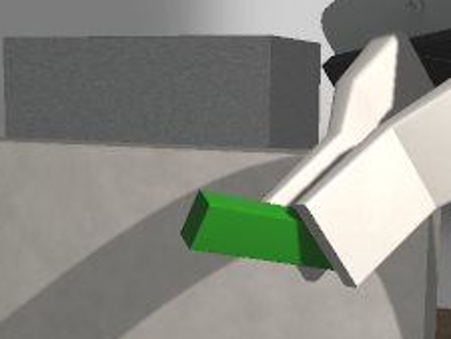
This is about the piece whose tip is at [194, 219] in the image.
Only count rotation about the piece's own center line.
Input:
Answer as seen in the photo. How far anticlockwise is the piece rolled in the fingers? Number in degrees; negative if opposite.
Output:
-31
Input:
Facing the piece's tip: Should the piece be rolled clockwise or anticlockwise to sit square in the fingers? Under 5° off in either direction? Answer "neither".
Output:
Anticlockwise
